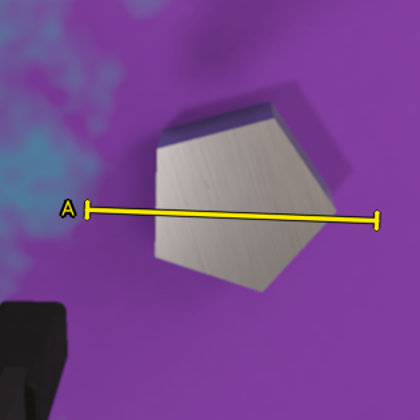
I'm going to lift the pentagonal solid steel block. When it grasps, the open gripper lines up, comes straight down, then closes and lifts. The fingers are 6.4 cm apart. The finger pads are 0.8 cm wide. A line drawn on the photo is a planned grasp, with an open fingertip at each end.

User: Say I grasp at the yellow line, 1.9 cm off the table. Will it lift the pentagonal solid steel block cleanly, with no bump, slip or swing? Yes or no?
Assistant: No
